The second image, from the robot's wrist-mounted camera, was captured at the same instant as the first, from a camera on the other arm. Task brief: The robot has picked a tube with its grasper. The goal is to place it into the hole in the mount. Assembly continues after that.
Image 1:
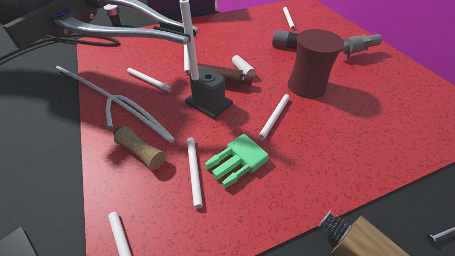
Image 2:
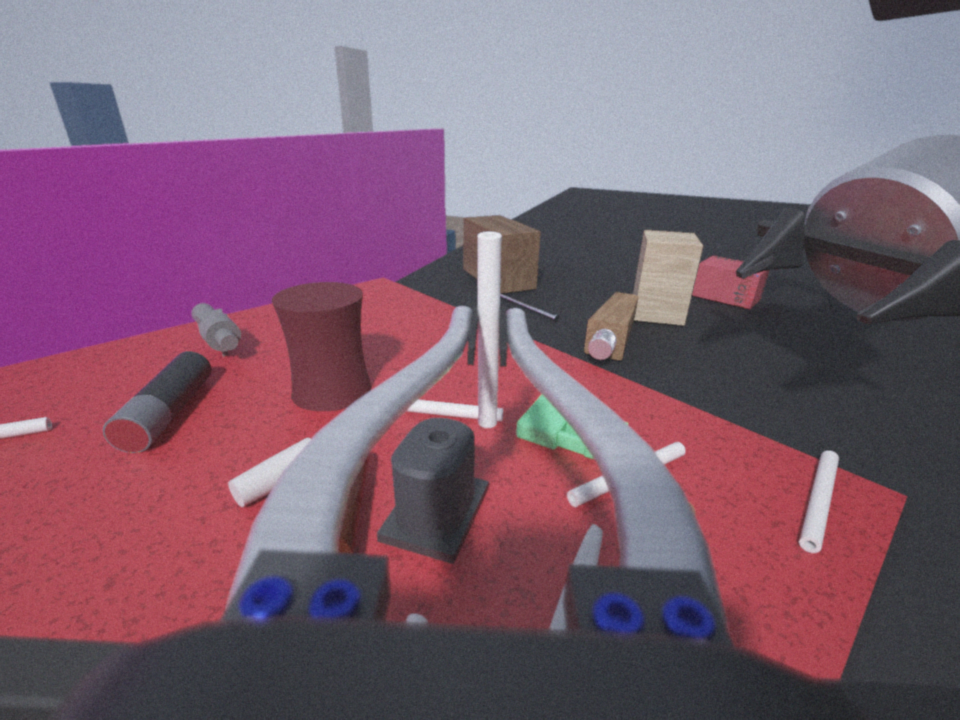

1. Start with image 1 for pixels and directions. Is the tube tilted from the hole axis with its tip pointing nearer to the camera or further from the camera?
Nearer
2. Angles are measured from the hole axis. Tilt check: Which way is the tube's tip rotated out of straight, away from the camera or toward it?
The tip is rotated 2° toward the camera.
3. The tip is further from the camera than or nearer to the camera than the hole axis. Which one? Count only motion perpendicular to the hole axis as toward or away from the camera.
Nearer
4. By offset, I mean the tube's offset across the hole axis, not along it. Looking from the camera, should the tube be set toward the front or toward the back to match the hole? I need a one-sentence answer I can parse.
It should be set toward the back.
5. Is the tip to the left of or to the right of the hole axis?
Left
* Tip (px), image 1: [195, 78]
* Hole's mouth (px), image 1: [208, 76]
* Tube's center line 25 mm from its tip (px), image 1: [191, 54]
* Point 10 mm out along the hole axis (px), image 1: [207, 68]
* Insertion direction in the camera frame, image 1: [0.00, 0.67, 0.74]
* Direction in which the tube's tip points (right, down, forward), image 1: [0.03, 0.69, 0.72]
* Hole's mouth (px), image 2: [438, 436]
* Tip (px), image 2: [487, 421]
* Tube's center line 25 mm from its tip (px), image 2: [488, 363]
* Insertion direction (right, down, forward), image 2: [-0.02, 0.88, 0.47]
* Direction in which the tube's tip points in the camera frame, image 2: [0.00, 0.87, 0.50]
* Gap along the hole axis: 10.2 mm
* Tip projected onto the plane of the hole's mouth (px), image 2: [486, 444]
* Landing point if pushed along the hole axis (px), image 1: [196, 86]
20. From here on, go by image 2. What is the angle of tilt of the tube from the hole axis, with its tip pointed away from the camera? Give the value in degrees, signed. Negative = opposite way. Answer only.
2
